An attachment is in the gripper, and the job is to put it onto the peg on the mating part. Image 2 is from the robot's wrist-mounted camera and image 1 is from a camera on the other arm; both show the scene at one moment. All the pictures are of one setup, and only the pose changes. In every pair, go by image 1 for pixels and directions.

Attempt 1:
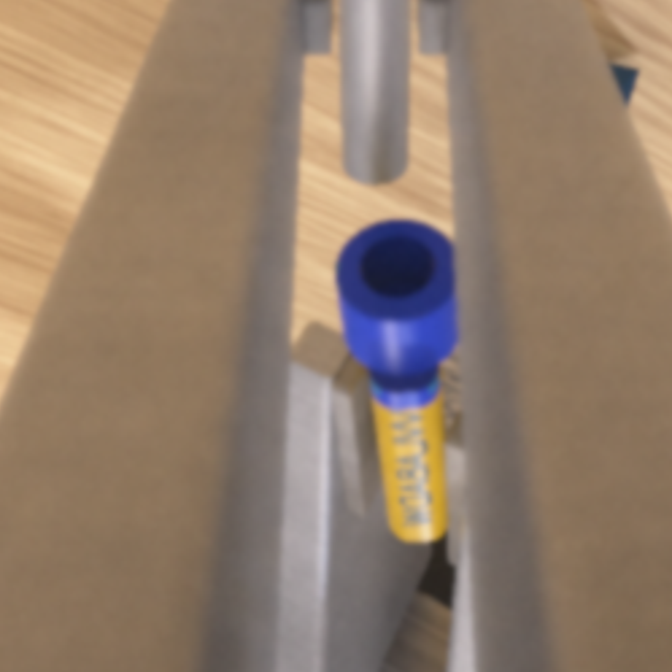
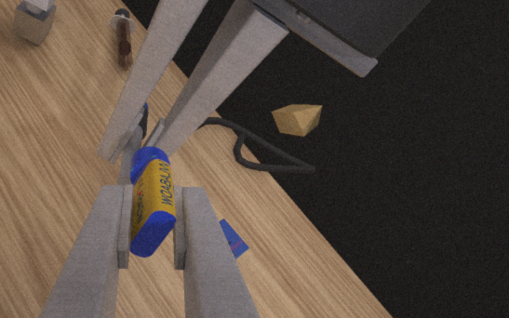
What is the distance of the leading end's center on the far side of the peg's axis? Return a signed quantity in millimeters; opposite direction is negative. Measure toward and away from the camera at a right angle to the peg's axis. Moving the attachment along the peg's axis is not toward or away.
-12
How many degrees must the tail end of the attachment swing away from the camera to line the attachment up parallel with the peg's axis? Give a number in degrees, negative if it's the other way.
-4

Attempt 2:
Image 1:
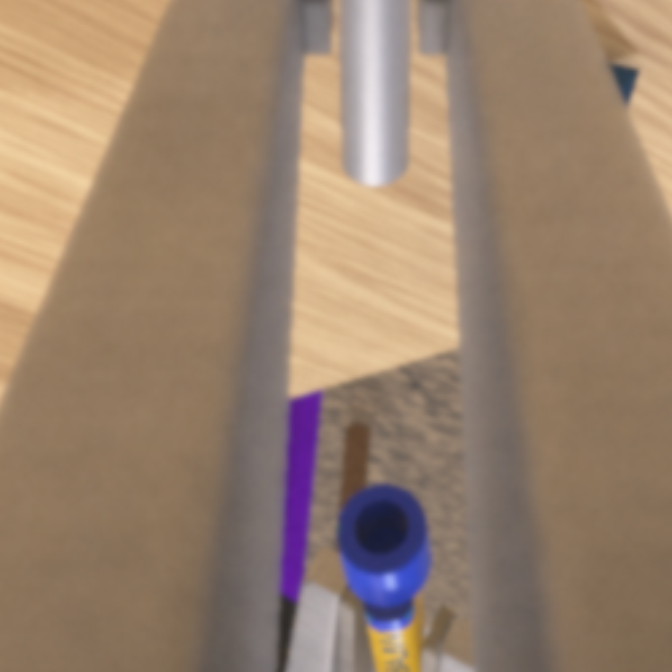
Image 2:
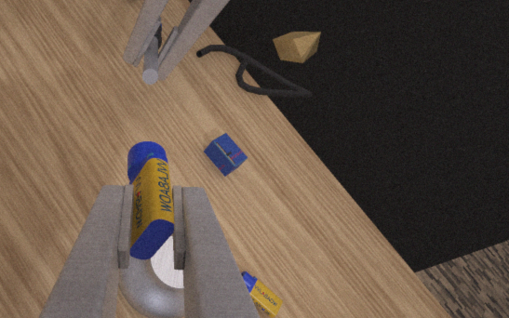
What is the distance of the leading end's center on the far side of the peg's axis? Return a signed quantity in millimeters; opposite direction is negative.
1
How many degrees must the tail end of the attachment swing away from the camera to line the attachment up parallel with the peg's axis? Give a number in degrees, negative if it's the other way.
-3

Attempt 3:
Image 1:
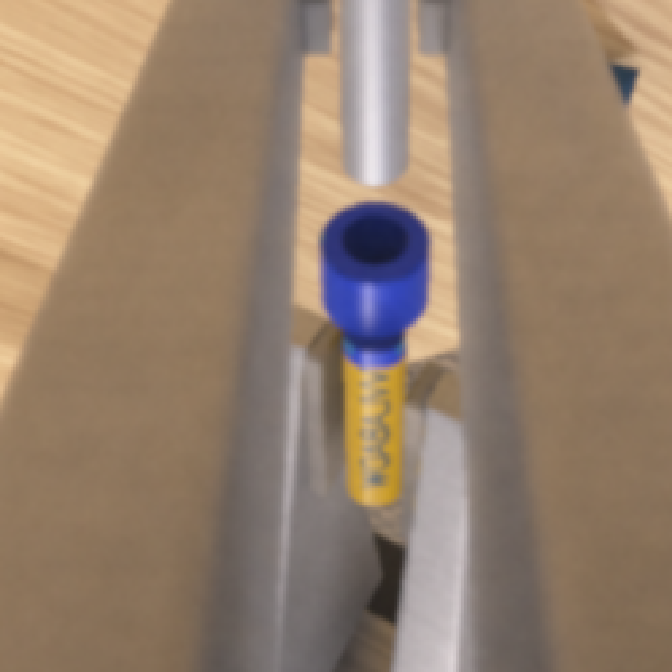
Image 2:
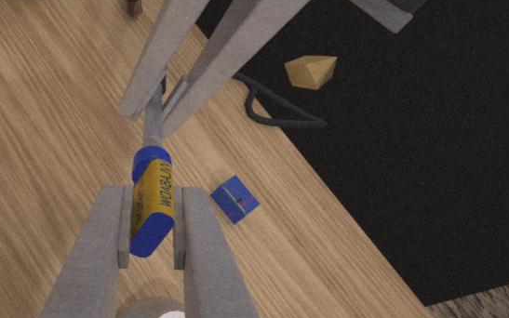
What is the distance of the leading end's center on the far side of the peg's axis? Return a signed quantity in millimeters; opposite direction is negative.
0
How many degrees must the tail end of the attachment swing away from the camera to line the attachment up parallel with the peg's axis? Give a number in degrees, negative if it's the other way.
0

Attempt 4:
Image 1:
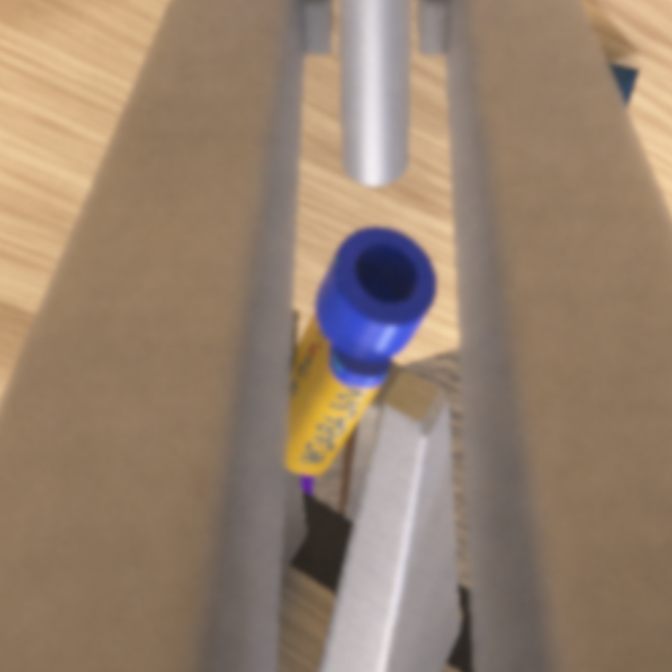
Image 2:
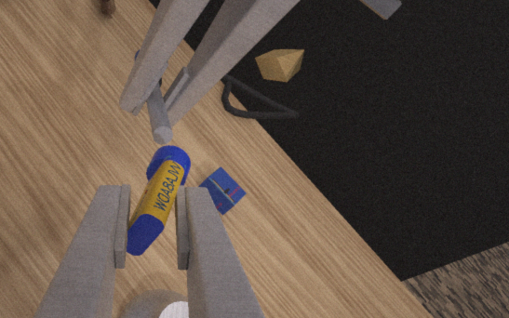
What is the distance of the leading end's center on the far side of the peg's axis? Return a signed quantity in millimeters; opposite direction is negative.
0
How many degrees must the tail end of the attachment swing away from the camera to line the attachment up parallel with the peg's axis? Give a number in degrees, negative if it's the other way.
-11

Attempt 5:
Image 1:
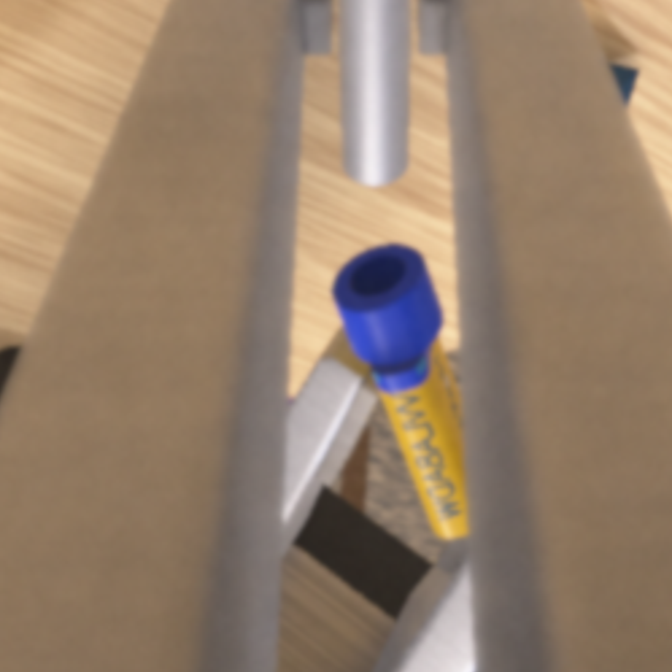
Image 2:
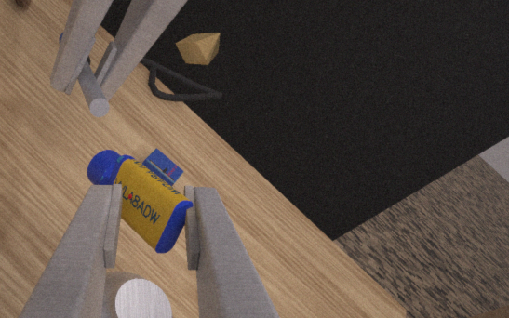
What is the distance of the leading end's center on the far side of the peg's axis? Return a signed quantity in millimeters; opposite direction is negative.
9
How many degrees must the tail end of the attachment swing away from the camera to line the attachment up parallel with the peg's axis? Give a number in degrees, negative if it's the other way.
10
